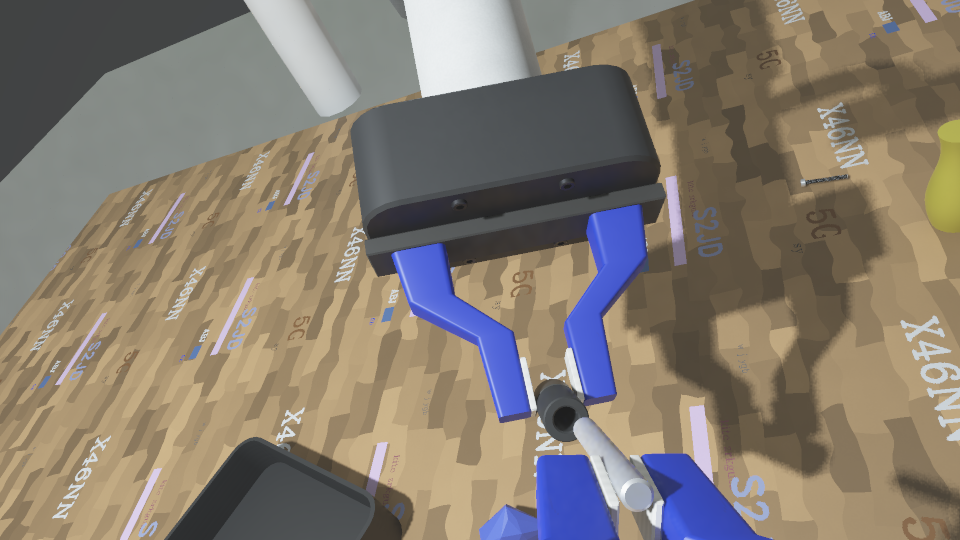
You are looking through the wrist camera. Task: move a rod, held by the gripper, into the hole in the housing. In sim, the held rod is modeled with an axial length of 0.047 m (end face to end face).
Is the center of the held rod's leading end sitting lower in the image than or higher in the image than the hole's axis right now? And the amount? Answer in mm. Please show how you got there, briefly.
Leading end at [584, 428], hole at [566, 419]
Gap along the axis ≈ 29.1 mm
Pushed straight in, it lands at [565, 401]
Its miss has a component of 17.8 px up in the image
Scale that way ≈ 3.67 px/mm
Offset = 17.8 / 3.67 = 4.9 mm
Answer: Higher, 4.9 mm
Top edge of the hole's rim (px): [566, 407]
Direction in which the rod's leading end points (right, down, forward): [-0.03, 0.00, 1.00]
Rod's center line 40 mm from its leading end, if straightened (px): [627, 487]
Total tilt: 1°
